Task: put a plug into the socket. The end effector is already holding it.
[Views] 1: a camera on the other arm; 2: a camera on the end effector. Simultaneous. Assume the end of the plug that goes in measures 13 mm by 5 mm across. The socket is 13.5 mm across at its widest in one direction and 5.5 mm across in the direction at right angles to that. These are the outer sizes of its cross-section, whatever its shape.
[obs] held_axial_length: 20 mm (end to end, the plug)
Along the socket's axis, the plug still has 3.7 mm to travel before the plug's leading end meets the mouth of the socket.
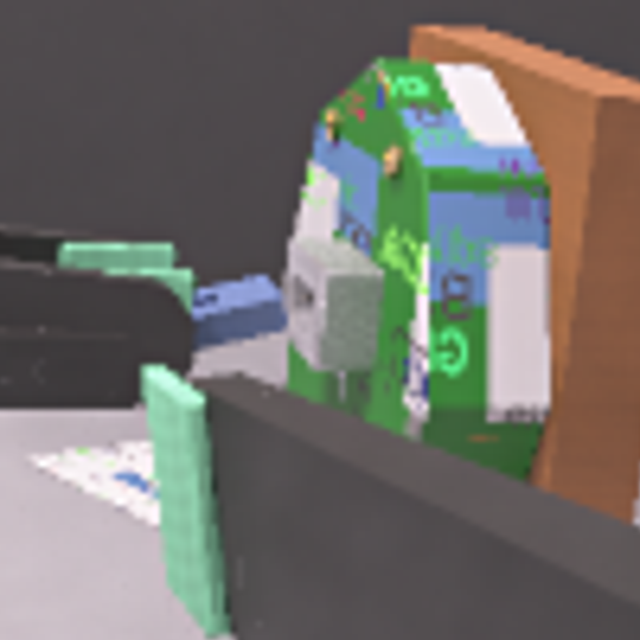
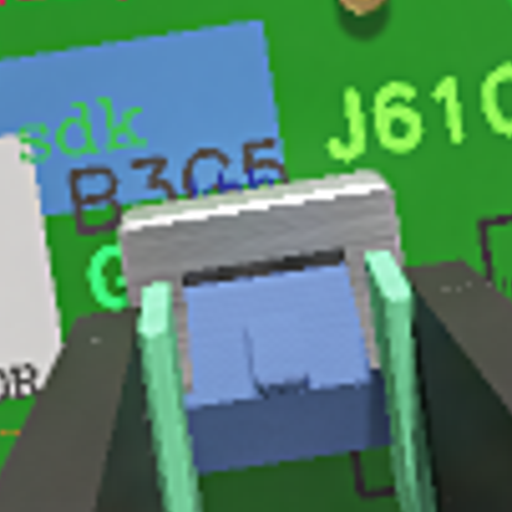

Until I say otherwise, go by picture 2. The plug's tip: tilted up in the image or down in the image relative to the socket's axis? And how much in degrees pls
16 deg up

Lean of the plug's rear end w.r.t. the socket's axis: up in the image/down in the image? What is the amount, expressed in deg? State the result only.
16 deg down
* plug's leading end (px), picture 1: (277, 301)
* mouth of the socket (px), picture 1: (301, 302)
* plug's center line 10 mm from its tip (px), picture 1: (211, 317)
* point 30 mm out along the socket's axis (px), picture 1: (100, 292)
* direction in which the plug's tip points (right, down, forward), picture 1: [0.97, -0.23, -0.04]
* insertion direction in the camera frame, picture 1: [1.00, 0.05, 0.02]
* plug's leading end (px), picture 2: (268, 302)
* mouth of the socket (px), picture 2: (267, 293)
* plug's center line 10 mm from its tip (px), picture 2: (278, 362)
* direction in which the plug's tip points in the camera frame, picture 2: [-0.07, -0.33, 0.94]
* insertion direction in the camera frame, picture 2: [-0.03, -0.05, 1.00]
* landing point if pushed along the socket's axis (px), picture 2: (267, 293)
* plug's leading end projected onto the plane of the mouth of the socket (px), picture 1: (301, 302)

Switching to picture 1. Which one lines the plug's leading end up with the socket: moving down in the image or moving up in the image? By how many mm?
0.0 mm
